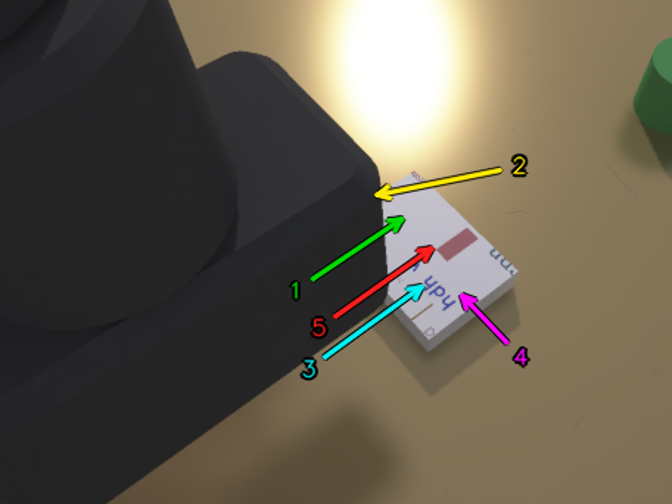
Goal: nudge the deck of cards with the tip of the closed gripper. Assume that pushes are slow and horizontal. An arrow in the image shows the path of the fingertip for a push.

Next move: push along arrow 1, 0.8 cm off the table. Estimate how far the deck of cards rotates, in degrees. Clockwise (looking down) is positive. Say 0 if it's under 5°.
42
